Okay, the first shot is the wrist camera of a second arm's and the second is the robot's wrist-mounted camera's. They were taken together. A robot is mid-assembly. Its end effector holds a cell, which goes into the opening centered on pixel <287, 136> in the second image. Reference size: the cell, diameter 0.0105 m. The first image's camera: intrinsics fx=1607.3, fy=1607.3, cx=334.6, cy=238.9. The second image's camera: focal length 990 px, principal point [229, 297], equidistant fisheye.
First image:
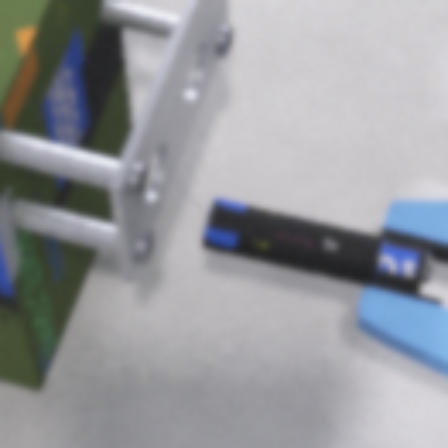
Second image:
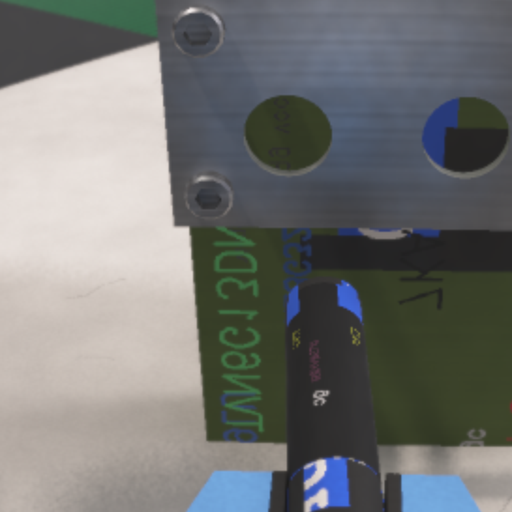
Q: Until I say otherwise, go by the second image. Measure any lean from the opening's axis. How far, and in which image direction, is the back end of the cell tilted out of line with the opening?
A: 3.8° to the right

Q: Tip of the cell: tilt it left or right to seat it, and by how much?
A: Right by 3.8°

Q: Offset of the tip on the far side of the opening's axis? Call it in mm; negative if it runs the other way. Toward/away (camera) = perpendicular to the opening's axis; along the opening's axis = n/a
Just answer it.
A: 21.6

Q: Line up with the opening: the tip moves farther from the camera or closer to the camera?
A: Closer

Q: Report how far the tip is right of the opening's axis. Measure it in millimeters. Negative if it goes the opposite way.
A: 6.4

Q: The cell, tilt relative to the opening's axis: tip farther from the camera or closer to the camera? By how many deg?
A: Closer, 2.6°

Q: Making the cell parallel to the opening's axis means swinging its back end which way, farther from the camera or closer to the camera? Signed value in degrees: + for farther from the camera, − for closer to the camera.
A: -2.6
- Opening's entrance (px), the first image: [156, 174]
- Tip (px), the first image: [207, 222]
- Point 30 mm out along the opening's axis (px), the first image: [312, 215]
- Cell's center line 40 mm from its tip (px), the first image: [404, 268]
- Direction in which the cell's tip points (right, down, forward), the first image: [-0.97, -0.23, 0.01]
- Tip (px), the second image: [322, 306]
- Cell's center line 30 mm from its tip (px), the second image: [332, 460]
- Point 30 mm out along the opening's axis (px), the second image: [273, 246]
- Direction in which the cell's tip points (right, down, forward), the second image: [0.04, -0.58, 0.81]
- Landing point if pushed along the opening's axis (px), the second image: [324, 276]
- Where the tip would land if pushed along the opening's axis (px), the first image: [169, 212]
